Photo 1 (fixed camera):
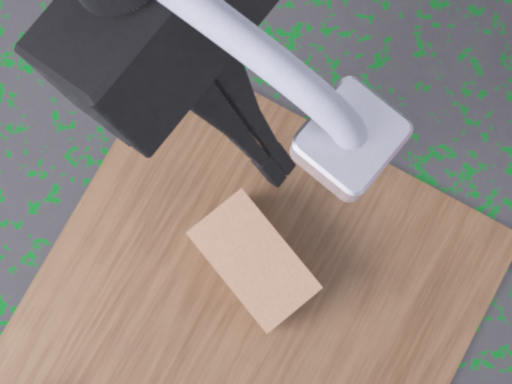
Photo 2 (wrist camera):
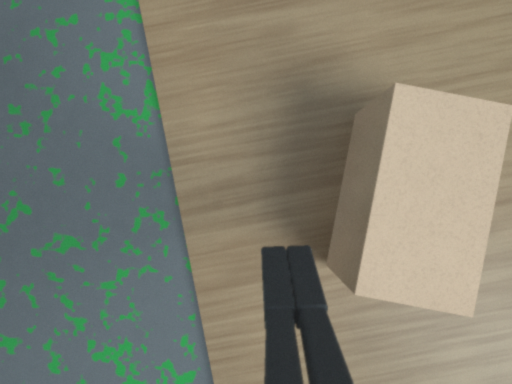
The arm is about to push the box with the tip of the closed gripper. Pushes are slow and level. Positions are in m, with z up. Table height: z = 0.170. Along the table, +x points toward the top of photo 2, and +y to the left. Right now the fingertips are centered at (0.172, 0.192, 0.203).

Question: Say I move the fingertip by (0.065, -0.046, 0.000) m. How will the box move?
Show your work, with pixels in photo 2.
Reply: The push goes from (285, 255) to (414, 71).
In photo 2, it goes mostly up.
The center of mass is at (404, 198). Projected to the push's height, it's at (422, 199).
The push's line passes left of the center of mass.
Pushing up, left of the center of mass, turns it clockwise.
Answer: It slides, and turns clockwise by about 20° (seen from above).

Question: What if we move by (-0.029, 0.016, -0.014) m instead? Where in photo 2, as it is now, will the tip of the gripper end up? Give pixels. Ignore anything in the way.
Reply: (243, 319)
